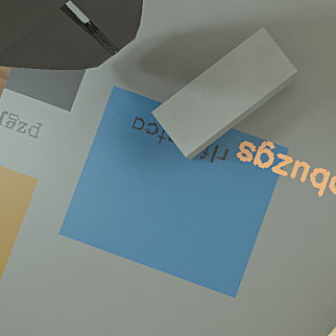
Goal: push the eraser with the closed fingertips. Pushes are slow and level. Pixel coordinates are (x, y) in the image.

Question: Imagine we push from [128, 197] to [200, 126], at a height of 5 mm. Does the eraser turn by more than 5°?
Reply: No.
